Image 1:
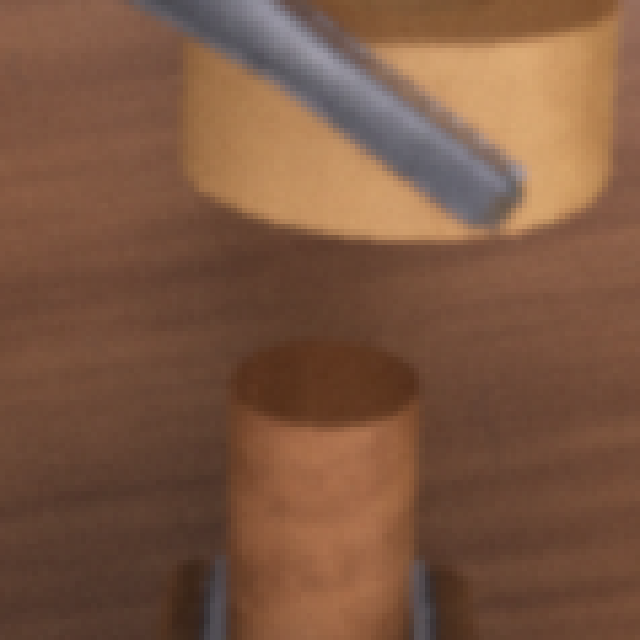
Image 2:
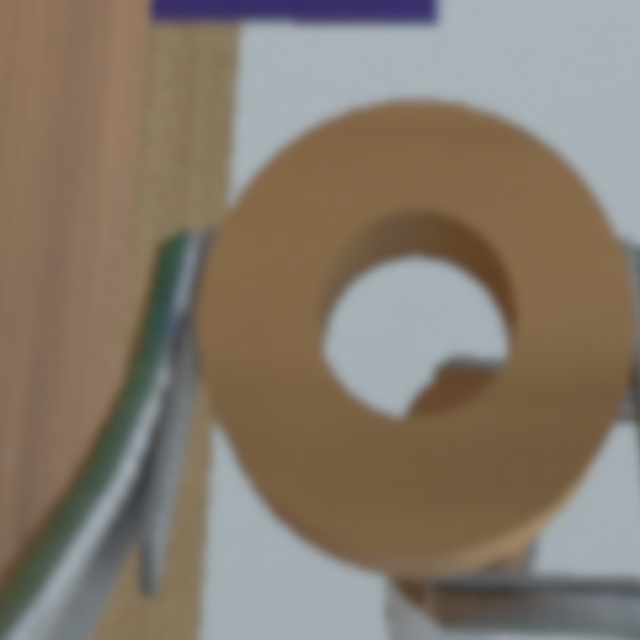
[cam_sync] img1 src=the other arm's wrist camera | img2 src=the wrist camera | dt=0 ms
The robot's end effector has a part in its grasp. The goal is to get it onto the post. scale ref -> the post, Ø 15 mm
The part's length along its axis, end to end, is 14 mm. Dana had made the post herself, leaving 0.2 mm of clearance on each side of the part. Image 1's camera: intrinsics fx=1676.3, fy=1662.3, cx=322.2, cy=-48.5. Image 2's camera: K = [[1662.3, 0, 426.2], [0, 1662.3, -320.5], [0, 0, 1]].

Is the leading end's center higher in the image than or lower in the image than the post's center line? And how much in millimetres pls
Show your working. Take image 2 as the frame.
Leading end at [416, 352], post at [476, 454]
Gap along the axis ≈ 16.6 mm
Pushed straight on, it lands at [414, 393]
Its miss has a component of 60.4 px toward the top of the picture
Scale that way ≈ 11.76 px/mm
Offset = 60.4 / 11.76 = 5.1 mm
Answer: Higher, 5.1 mm

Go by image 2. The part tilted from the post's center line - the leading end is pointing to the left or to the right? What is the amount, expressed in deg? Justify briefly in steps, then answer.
Leading end at [416, 352]
10 mm back along its center line: [416, 323]
If it were straight, that would be at [416, 323]
The difference has a component of 0.0 px to the left
At about 12.61 px/mm, that's 0.0 / 12.61 = 0.0 mm
Its tail end leans asin(0.0 / 10) = 0° that way
Answer: 0 degrees
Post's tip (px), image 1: [324, 381]
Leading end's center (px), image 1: [393, 160]
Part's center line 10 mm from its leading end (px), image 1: [398, 40]
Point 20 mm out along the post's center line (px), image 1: [331, 141]
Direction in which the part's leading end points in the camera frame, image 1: [-0.03, 0.98, 0.22]
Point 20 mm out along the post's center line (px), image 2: [485, 409]
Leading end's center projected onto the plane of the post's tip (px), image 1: [386, 350]
